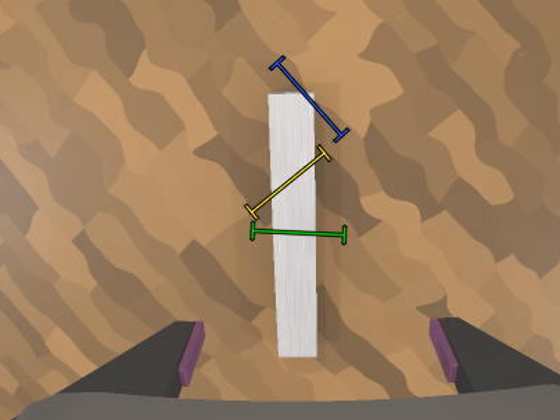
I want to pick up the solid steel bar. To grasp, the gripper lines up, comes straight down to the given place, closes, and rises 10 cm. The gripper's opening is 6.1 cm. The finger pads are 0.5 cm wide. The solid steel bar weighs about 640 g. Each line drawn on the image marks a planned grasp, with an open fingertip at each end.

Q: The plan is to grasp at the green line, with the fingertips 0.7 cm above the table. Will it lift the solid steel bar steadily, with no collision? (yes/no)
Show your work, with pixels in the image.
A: Open fingertips: (252, 230) and (344, 235)
Way in: clear.
The fingers overlap it by 0.9 cm from their tips.
Width at the pads: 2.7 cm
Once gripped, the pads press on it head-on.
Weight: about 640 g
Center of mass: (294, 233), 0.1 cm horizontally from the middle of where it's gripped
The pads can hold that.
Answer: yes
